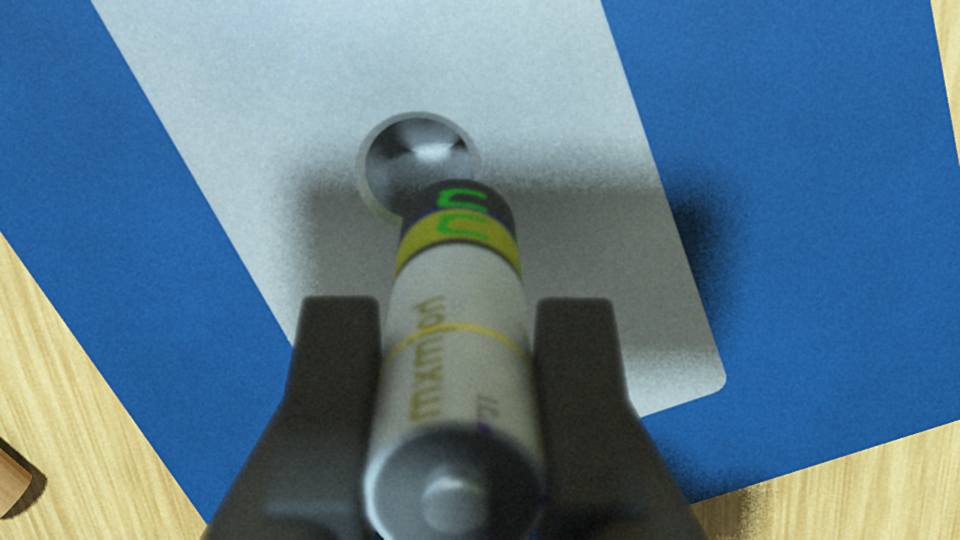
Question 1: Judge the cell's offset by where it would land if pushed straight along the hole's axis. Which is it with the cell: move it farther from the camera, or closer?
Move it closer to the camera, 3 mm.
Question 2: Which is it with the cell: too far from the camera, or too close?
Too far from the camera, 3 mm.
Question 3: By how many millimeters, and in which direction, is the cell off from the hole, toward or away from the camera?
3 mm away from the camera
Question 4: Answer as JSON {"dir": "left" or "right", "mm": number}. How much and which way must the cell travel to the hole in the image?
{"dir": "left", "mm": 6}
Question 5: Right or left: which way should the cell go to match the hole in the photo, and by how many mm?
Left, 6 mm
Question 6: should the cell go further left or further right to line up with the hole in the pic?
further left
